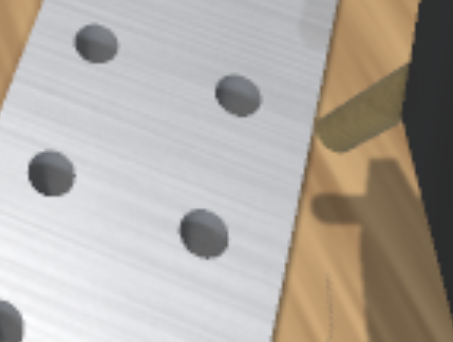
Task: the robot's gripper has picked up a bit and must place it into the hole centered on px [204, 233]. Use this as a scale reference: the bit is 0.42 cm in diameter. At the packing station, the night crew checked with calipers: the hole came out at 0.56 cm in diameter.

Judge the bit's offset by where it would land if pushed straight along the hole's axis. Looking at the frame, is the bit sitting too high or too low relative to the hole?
Too high

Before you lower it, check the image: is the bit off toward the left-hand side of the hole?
No

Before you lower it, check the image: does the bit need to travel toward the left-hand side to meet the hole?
Yes

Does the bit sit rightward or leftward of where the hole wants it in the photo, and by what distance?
Rightward, 11.0 mm

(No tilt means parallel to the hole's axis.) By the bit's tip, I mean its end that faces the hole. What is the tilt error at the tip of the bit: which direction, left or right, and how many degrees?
Left, 3°

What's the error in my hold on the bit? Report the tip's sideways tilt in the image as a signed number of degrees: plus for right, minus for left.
-3°

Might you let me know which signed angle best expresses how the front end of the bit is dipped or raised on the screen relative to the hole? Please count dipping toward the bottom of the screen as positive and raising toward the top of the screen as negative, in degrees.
-8°

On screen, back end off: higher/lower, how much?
Lower, 8°

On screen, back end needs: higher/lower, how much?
Higher, 8°
